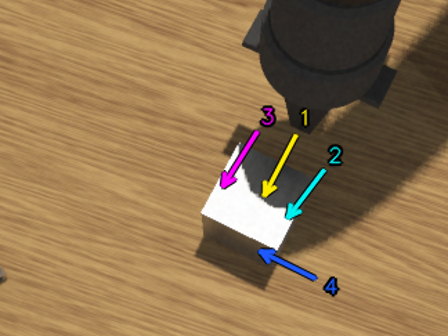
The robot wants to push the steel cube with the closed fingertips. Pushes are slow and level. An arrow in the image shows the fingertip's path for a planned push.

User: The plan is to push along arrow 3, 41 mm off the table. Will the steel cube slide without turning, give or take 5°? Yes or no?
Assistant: No
